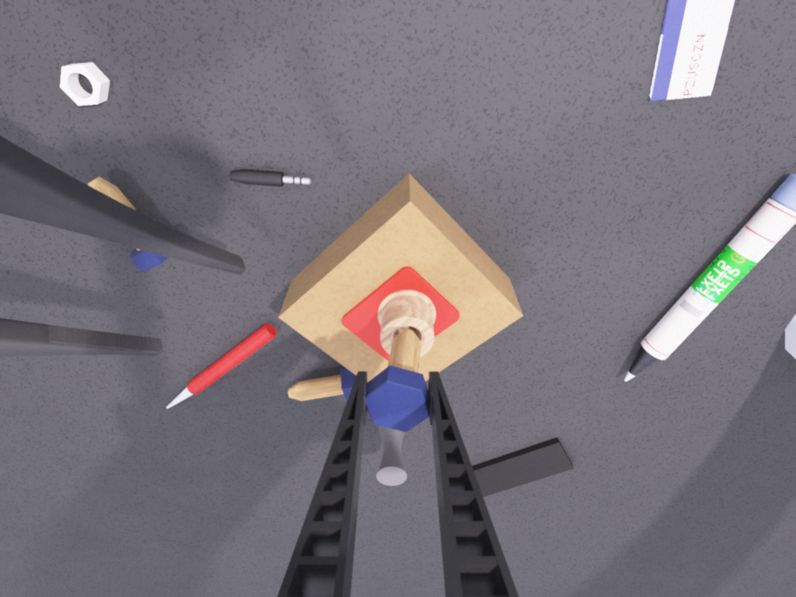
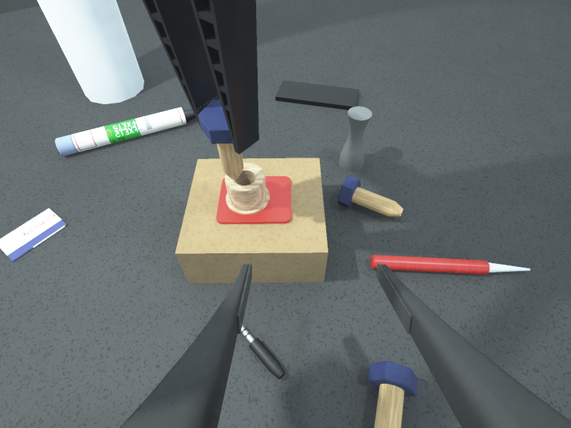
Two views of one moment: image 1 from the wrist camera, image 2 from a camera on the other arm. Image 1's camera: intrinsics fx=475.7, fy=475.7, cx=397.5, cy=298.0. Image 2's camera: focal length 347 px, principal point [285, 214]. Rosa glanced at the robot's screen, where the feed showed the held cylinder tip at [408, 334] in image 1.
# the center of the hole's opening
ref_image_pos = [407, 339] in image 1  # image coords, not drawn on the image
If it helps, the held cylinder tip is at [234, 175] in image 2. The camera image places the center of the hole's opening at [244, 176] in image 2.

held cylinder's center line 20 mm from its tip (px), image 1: [403, 361]
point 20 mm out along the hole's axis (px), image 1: [407, 368]
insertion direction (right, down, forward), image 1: [0.00, -0.56, 0.83]
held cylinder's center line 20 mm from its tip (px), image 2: [230, 152]
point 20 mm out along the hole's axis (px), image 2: [241, 151]
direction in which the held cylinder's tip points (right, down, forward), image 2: [-0.01, 0.54, 0.84]
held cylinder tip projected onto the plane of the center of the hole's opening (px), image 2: [235, 182]
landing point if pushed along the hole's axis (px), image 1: [408, 326]
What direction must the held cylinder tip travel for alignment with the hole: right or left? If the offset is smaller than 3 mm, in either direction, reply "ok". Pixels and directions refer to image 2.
right
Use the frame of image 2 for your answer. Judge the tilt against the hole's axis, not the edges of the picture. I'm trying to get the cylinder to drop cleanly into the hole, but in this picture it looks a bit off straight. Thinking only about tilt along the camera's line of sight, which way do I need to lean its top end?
Away from the camera
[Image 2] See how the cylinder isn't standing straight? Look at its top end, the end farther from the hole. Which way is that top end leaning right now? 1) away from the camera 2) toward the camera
2
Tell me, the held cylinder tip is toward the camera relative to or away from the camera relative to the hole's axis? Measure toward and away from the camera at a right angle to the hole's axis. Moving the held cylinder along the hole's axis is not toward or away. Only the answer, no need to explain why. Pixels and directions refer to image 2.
toward
